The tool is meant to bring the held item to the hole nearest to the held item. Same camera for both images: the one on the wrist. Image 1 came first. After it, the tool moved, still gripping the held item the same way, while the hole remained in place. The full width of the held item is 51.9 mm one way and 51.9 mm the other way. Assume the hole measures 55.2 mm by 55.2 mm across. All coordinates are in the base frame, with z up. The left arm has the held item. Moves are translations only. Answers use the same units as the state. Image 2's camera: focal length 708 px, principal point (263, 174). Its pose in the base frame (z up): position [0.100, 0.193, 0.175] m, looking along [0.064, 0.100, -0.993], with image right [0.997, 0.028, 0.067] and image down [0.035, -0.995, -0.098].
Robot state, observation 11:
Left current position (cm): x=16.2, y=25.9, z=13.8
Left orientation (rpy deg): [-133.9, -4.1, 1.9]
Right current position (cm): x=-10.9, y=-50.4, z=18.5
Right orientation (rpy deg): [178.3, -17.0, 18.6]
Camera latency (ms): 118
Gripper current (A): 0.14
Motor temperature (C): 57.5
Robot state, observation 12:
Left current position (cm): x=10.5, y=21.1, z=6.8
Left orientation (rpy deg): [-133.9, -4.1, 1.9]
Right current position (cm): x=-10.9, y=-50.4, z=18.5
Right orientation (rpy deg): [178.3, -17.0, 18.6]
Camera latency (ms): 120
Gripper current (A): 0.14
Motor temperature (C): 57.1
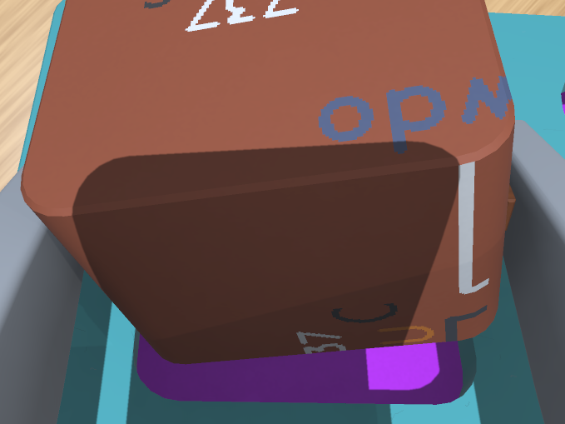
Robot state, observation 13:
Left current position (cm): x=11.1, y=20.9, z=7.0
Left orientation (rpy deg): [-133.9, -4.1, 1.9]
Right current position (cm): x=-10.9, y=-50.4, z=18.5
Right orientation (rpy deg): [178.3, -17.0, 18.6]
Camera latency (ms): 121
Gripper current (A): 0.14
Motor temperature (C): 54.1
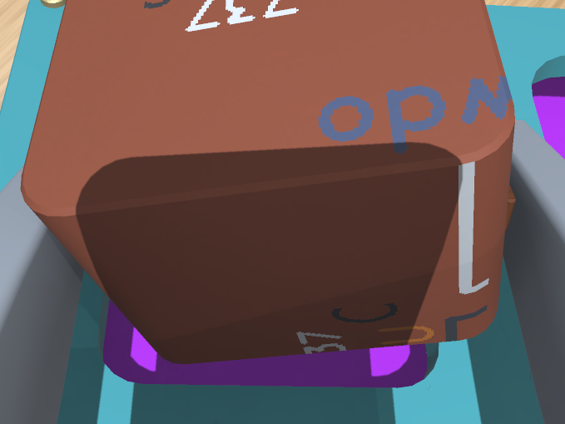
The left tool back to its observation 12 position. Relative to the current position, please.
x=-0.6, y=0.2, z=-0.2
